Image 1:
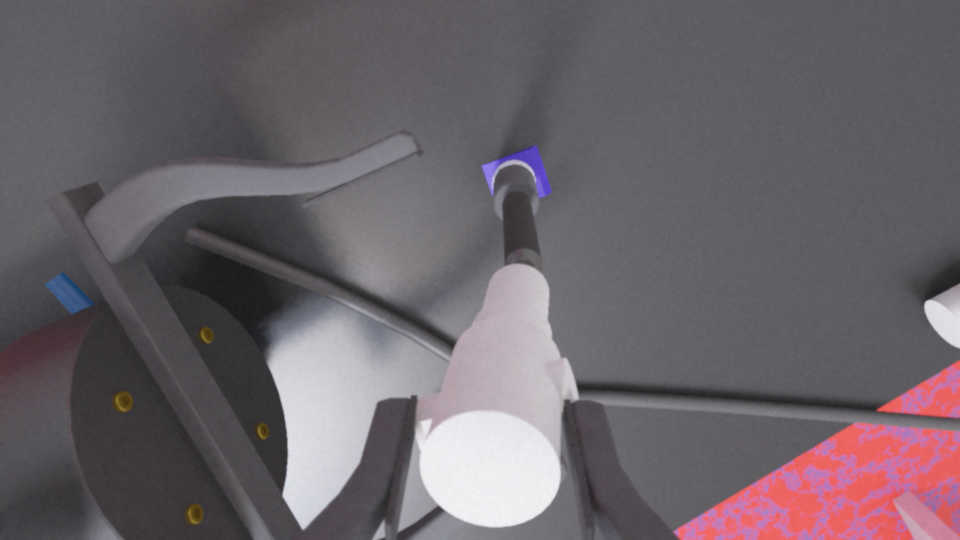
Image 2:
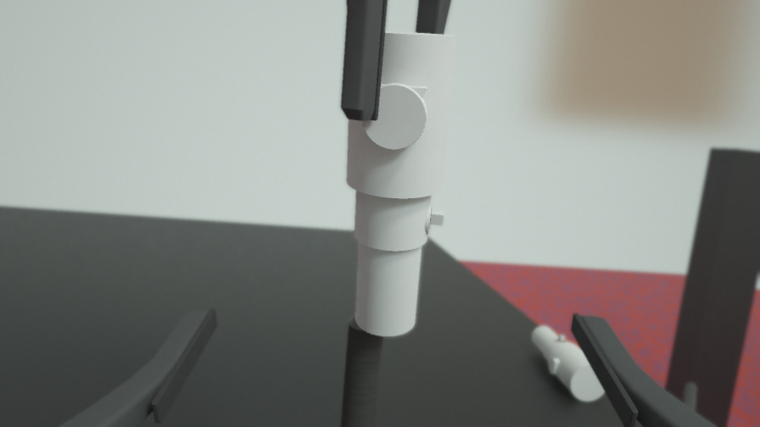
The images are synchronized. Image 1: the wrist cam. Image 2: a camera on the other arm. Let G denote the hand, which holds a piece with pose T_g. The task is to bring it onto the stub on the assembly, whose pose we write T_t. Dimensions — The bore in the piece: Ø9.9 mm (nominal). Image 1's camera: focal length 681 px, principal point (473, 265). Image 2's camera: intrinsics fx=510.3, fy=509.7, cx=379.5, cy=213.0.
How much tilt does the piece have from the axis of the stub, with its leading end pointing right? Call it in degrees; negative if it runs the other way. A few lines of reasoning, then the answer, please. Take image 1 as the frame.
Leading end at (518, 291)
50 mm back along its center line: (499, 409)
If it were straight, that would be at (528, 407)
The difference has a component of 29.3 px left
At about 5.83 px/mm, that's 29.3 / 5.83 = 5.0 mm
Its tail end leans asin(5.0 / 50) = 6° that way, so its leading end points right
=> 6
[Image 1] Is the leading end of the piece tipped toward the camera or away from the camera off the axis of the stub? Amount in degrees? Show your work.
Leading end at (518, 291)
50 mm back along its center line: (499, 409)
If it were straight, that would be at (528, 407)
The difference has a component of 0.2 px toward the camera
At about 5.0 px/mm, that's 0.2 / 5.0 = 0.0 mm
Its tail end leans asin(0.0 / 50) = 0° that way
=> 0 degrees
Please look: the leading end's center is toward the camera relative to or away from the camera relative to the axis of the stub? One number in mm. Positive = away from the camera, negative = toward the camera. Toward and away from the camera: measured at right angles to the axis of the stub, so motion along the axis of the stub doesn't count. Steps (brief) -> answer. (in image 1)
Image 1: leading end at (518, 291), stub at (524, 269)
Image 2: leading end at (385, 320), stub at (367, 315)
Let g be the gap along the axis, d the offset away from image 1's camera, and s the offset to the right in image 1
s ≈ -1.9 mm
In image 1 it looks 5.2 mm out along the axis: 0.37 g + 0.93 d + 0.01 s = 5.2
In image 2 it looks -0.8 mm out along the axis: 0.9 g - 0.14 d + 0.42 s = -0.8
Solving: g = 0.8 mm, d = 5.3 mm
=> 5.3
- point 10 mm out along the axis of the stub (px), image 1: (525, 285)
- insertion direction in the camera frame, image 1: [0.03, -0.36, 0.93]
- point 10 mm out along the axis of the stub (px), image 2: (370, 278)
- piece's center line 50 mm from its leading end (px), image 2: (398, 115)
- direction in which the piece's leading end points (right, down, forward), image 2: [-0.05, 0.93, 0.35]
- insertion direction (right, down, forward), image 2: [-0.09, 0.96, 0.26]
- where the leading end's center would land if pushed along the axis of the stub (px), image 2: (384, 323)
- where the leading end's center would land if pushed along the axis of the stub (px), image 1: (518, 290)
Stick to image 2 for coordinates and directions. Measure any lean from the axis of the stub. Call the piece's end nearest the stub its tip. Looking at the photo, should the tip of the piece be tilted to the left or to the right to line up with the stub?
To the left.
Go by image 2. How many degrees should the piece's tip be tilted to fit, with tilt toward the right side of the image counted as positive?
-2°
